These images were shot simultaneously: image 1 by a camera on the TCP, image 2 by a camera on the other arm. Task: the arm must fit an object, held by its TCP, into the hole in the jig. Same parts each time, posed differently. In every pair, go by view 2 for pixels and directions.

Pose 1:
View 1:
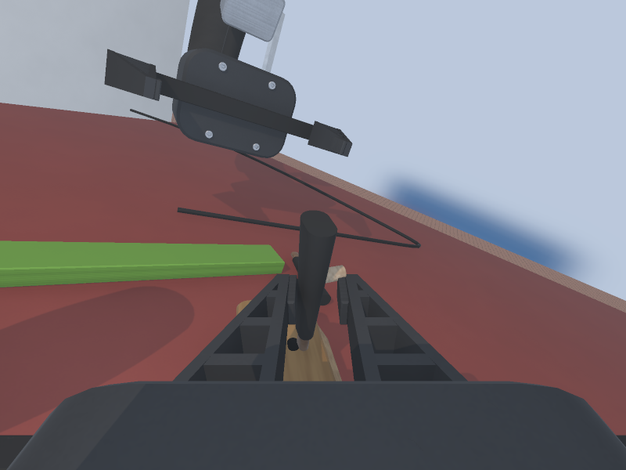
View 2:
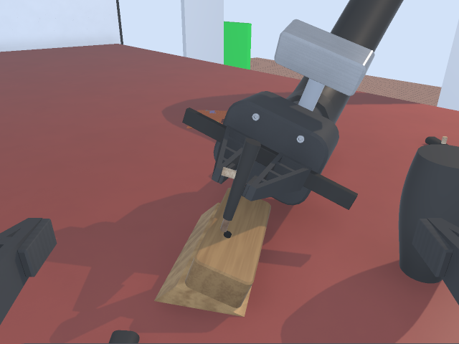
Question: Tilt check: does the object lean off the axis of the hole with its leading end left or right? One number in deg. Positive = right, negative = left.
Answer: +3.9
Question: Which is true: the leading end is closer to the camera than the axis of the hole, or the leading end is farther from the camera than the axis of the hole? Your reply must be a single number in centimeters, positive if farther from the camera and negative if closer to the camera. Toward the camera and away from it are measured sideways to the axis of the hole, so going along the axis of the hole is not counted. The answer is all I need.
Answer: +0.2
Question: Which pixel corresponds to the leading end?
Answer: (223, 229)
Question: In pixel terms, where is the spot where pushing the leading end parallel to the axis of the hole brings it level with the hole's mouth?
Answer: (222, 230)

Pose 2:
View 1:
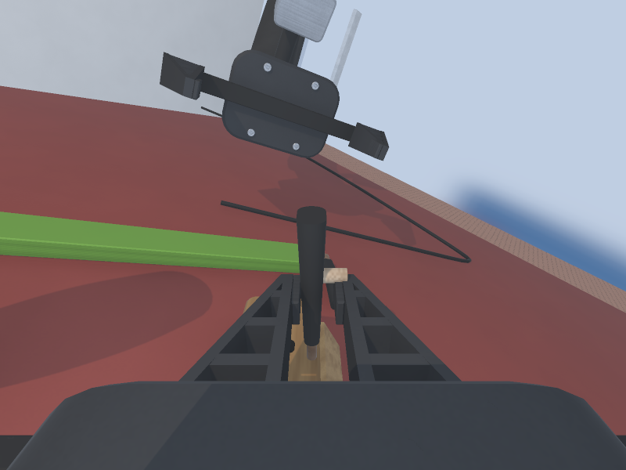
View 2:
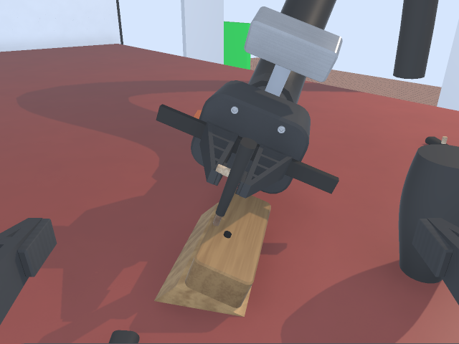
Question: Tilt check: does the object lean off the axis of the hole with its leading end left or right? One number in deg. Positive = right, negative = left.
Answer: 0.0
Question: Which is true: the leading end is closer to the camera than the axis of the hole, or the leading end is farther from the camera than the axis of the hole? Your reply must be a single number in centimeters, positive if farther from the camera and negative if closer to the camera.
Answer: +0.5
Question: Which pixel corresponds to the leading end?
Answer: (216, 223)
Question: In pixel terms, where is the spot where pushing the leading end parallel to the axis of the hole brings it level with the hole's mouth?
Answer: (215, 224)

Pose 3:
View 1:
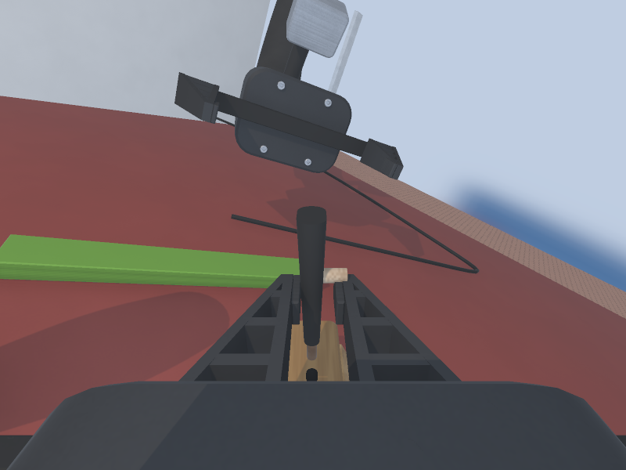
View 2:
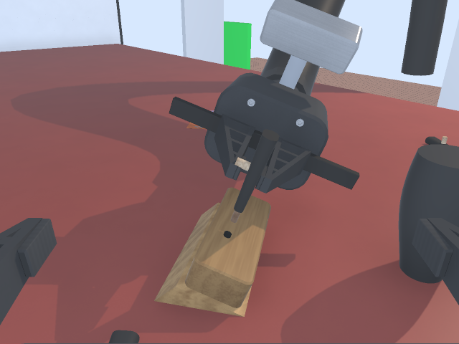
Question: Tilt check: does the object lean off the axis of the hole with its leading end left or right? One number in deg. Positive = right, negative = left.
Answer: 0.0
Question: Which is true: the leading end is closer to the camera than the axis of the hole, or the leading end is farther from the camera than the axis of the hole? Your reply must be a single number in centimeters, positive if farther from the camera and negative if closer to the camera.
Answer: 0.0
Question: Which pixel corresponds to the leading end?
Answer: (233, 219)
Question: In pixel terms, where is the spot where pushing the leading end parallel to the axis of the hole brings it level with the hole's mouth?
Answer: (227, 234)
